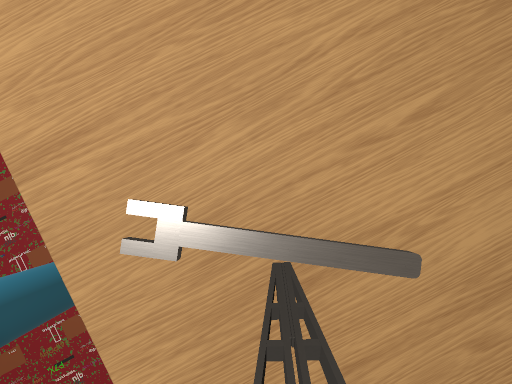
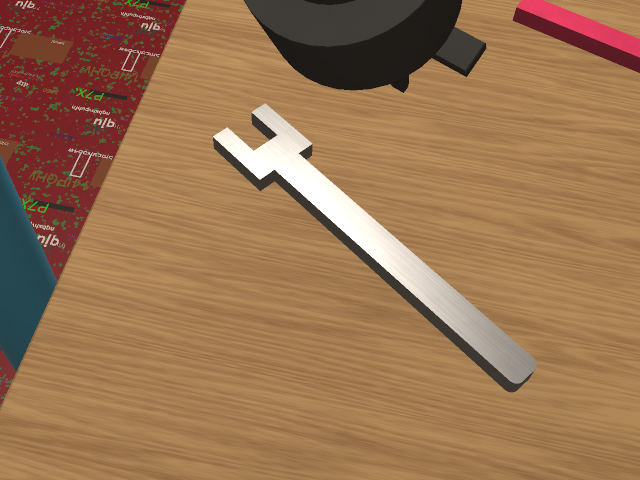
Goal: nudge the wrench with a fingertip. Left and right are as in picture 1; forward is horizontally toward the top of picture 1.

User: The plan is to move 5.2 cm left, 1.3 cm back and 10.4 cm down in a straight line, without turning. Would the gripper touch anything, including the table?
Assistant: No.
